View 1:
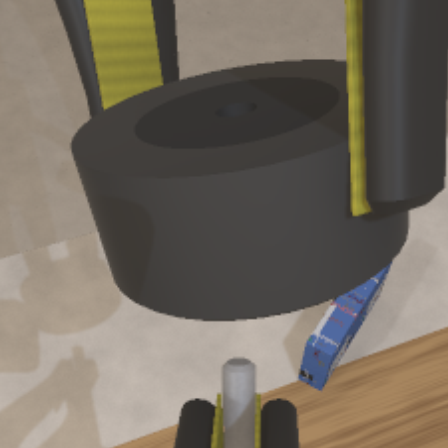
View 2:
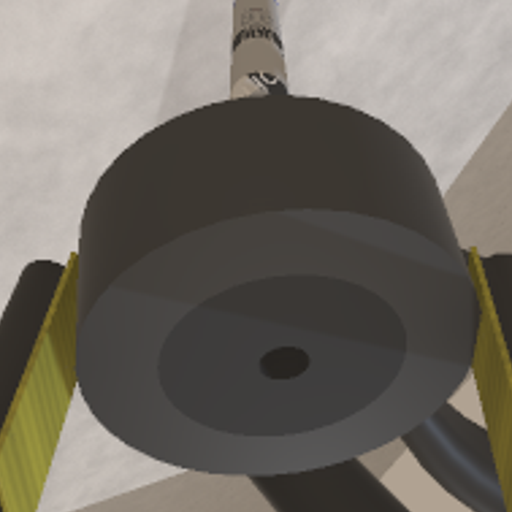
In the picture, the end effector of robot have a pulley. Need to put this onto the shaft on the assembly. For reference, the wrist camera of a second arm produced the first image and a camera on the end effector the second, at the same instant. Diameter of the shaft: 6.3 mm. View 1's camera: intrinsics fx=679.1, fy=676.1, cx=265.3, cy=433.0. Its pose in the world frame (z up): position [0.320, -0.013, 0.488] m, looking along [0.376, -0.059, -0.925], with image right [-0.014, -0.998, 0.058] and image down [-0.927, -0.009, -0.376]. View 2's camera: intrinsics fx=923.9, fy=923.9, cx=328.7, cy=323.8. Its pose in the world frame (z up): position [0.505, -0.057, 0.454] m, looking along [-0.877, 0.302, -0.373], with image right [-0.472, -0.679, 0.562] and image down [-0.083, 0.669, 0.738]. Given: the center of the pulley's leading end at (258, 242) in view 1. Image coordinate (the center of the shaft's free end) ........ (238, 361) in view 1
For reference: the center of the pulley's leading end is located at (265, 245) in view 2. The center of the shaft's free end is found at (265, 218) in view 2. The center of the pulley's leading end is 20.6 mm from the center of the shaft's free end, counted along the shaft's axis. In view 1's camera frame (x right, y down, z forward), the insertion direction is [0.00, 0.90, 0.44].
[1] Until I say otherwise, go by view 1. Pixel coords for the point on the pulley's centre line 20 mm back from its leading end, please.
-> (238, 122)
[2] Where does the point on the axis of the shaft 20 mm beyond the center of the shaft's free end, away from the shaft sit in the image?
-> (236, 250)
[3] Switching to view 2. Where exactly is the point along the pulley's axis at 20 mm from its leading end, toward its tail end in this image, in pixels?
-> (282, 351)
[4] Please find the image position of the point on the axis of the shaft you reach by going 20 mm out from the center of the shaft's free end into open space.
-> (268, 276)
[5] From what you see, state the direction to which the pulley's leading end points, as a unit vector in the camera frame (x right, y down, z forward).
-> [-0.16, -0.74, 0.65]
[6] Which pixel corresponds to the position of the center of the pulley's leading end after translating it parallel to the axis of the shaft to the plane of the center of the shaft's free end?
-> (262, 188)
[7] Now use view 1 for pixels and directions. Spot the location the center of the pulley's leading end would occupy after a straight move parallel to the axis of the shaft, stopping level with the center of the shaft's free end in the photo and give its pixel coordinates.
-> (258, 354)
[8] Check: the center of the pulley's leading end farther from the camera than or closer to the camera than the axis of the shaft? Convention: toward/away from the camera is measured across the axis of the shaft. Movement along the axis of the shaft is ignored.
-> Farther
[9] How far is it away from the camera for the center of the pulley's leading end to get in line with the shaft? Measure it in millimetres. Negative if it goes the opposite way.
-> -3.9
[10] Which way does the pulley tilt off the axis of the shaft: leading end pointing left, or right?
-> Right
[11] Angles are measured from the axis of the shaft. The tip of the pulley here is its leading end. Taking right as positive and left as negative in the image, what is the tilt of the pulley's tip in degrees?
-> 9°
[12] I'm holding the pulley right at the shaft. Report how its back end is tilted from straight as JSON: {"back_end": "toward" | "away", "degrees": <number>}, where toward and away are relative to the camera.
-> {"back_end": "toward", "degrees": 15}
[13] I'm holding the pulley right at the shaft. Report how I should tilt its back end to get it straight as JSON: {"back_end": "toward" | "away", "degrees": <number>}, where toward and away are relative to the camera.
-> {"back_end": "away", "degrees": 15}
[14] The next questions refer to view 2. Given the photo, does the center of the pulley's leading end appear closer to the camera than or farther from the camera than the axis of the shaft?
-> Closer
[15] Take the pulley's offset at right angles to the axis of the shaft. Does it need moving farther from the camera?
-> Yes.
